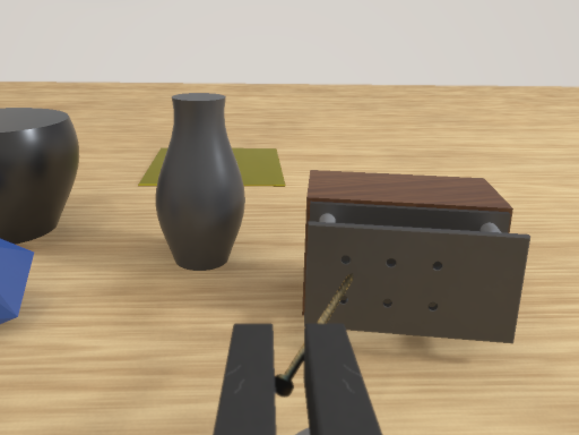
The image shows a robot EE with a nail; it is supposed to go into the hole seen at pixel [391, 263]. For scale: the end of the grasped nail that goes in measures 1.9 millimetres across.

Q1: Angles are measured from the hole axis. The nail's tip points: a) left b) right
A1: b
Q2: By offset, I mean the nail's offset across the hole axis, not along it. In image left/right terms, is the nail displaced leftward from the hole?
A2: Yes
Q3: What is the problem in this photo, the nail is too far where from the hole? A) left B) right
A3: A
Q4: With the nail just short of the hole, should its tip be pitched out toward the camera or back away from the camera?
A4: Out toward the camera
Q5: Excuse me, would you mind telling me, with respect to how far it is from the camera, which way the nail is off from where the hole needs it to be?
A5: Too near the camera
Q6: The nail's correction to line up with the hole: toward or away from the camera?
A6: Away
